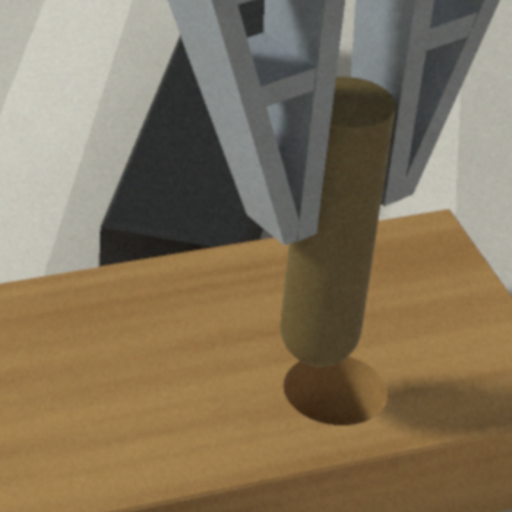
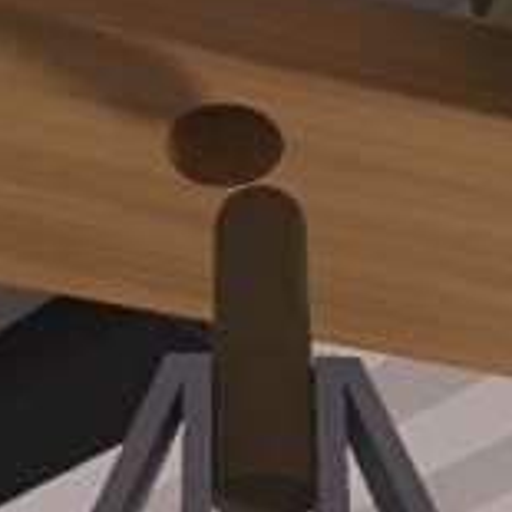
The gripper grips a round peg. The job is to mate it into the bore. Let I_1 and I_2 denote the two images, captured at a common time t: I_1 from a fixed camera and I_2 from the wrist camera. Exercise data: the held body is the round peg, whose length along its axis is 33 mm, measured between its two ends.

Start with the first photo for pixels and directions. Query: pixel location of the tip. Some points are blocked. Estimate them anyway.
(317, 355)

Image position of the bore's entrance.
(335, 389)

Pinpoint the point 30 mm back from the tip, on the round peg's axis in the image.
(347, 123)

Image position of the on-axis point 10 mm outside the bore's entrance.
(345, 319)

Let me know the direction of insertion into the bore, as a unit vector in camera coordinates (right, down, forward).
[-0.06, 0.79, 0.62]

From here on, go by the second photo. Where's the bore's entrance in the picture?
(223, 146)

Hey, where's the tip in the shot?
(259, 197)

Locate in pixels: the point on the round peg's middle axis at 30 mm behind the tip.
(263, 472)

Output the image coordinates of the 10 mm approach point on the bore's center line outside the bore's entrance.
(223, 226)

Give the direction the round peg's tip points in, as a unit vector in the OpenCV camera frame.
[0.02, -0.82, 0.57]

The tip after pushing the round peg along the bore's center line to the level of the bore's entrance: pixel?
(258, 147)

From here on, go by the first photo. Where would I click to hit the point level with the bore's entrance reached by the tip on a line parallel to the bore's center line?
(311, 400)

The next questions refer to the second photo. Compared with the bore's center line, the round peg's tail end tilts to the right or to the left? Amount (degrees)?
0.0 degrees

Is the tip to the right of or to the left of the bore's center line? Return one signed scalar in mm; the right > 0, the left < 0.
3.4
